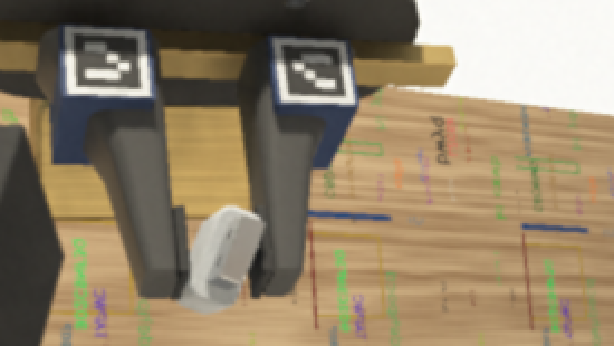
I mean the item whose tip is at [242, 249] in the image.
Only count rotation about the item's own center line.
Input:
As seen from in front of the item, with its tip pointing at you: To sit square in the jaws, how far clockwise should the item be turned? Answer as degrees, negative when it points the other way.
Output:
-22
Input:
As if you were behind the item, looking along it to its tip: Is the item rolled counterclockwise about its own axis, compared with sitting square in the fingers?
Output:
yes
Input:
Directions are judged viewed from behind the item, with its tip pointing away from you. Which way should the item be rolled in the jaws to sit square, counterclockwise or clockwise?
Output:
clockwise
